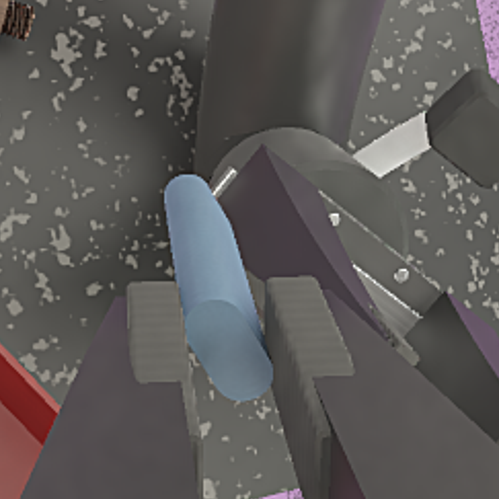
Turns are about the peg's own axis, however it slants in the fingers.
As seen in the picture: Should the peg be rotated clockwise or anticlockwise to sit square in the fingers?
clockwise
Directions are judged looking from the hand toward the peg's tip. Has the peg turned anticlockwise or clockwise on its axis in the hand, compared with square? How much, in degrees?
anticlockwise, 29°
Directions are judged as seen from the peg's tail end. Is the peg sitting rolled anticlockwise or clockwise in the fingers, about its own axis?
anticlockwise
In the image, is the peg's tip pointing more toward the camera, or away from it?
away
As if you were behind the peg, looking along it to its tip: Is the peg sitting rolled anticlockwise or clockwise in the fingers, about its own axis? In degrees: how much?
anticlockwise, 29°
